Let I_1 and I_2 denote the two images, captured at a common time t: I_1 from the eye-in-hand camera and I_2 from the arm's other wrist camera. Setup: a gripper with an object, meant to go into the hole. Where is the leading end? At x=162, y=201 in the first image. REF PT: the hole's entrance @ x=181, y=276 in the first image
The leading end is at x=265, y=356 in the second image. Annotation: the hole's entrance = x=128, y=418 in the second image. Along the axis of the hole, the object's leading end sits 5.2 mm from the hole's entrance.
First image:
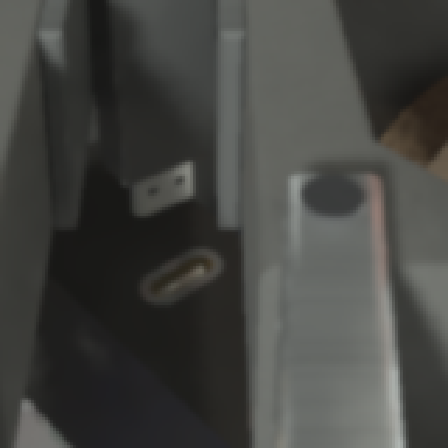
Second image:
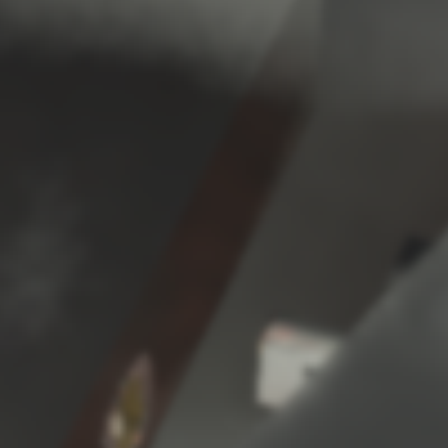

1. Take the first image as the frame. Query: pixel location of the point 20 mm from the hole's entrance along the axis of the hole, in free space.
x=180, y=141

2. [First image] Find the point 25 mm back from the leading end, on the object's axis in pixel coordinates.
x=153, y=27

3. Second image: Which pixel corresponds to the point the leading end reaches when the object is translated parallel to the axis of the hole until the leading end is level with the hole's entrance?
x=184, y=329

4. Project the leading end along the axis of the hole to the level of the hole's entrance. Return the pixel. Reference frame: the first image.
x=163, y=234

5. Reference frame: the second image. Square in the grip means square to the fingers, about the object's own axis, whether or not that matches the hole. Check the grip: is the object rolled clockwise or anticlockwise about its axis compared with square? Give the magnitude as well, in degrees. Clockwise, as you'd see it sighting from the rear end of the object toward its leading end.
anticlockwise, 31°

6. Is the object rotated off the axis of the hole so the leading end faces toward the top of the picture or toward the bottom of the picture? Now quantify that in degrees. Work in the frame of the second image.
down, 2°

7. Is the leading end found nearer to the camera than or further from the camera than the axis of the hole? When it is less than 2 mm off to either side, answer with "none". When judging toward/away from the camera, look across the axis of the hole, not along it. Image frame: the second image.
further

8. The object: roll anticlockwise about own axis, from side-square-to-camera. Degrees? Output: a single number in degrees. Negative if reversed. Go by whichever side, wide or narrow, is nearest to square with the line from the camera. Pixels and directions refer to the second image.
-30

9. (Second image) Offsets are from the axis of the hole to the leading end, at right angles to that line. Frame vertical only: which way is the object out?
Toward the top
